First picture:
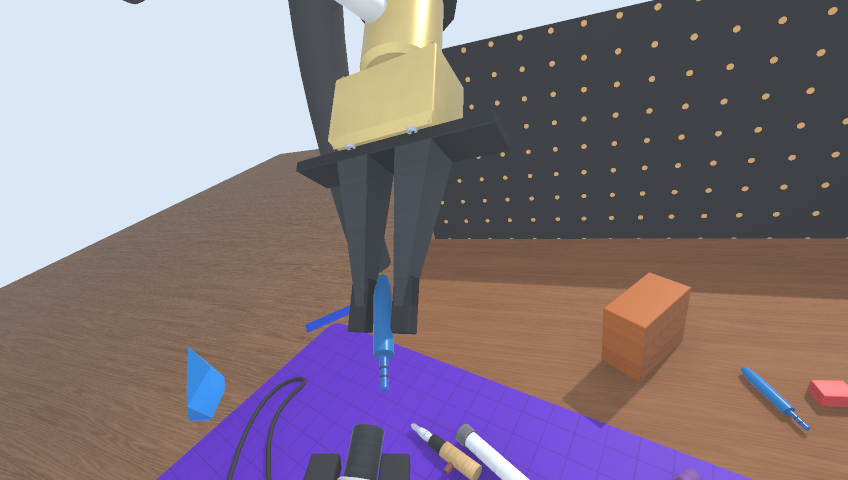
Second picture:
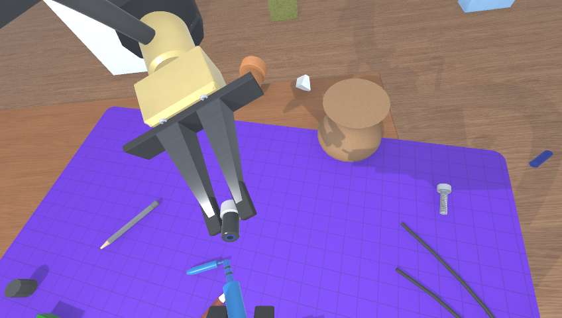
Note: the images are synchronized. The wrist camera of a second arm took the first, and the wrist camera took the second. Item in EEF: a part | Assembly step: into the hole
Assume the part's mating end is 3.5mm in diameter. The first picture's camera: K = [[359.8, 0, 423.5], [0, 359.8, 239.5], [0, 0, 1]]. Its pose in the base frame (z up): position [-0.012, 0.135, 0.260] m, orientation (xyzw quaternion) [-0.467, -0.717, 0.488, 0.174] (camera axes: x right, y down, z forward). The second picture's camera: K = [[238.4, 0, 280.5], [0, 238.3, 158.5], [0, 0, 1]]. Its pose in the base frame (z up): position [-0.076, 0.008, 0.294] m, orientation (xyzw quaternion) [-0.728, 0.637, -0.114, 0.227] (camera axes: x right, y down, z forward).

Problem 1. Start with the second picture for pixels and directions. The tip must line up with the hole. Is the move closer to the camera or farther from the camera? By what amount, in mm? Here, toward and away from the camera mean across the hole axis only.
closer, 2.2 mm
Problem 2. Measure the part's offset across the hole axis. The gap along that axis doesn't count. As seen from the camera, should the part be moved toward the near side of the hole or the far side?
near
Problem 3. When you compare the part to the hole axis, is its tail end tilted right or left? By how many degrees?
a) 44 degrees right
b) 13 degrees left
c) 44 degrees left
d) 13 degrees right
d
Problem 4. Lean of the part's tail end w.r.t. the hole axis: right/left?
right
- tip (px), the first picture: (384, 390)
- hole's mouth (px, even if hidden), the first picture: (369, 427)
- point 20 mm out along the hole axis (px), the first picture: (380, 369)
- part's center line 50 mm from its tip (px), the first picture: (382, 283)
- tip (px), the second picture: (226, 260)
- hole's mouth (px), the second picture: (230, 237)
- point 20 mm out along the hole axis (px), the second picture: (229, 271)
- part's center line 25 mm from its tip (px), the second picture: (235, 308)
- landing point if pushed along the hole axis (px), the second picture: (227, 239)
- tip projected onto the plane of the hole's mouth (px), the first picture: (377, 429)
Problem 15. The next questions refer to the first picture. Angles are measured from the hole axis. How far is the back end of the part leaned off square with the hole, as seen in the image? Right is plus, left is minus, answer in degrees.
-10°
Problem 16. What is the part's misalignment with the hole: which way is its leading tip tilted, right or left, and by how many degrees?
Right, 10 degrees
